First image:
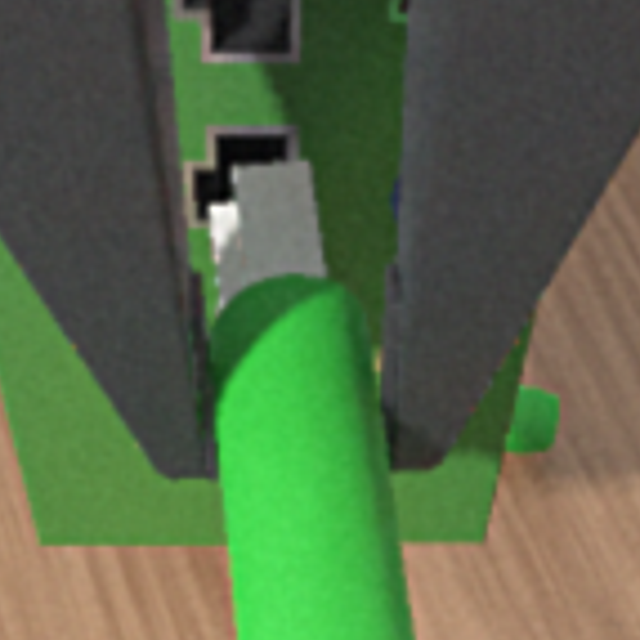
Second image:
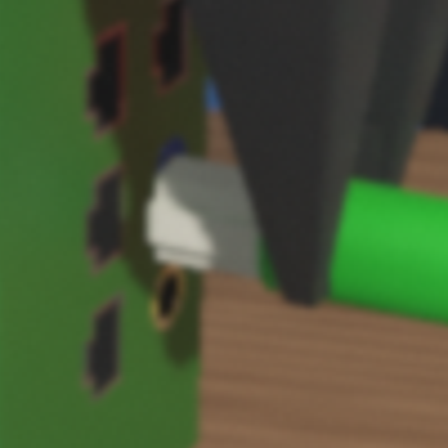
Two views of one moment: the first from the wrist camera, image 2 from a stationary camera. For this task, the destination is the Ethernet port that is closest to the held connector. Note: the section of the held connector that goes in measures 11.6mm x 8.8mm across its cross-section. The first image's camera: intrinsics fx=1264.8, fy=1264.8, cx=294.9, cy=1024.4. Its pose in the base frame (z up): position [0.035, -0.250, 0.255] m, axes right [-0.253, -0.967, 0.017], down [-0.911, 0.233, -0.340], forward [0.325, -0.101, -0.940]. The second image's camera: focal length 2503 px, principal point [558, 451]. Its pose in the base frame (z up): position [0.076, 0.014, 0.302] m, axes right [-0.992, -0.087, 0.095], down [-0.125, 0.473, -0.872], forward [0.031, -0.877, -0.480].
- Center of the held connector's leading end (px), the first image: [273, 224]
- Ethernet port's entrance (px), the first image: [252, 195]
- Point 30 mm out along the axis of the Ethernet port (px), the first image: [254, 444]
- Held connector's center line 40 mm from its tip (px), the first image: [318, 586]
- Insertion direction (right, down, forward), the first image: [-0.02, -0.94, 0.34]
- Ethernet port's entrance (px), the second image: [107, 217]
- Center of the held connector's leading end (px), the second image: [164, 206]
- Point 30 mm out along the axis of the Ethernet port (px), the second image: [323, 268]
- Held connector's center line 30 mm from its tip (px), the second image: [388, 250]
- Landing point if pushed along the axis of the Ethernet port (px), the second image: [114, 195]
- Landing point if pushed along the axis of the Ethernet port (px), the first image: [272, 170]
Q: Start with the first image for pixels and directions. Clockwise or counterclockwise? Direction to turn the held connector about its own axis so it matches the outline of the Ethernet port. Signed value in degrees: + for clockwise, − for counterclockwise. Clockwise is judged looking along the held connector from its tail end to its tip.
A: 2
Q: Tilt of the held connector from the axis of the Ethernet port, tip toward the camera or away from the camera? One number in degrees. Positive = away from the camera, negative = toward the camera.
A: 0
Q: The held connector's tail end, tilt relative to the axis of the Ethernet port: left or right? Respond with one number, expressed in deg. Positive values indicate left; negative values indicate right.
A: -5
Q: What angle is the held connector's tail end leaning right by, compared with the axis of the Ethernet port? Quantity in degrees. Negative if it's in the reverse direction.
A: 5
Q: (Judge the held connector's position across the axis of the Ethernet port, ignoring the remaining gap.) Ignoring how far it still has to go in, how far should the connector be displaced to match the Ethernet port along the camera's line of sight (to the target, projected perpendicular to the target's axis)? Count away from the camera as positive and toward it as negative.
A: +2.5 mm
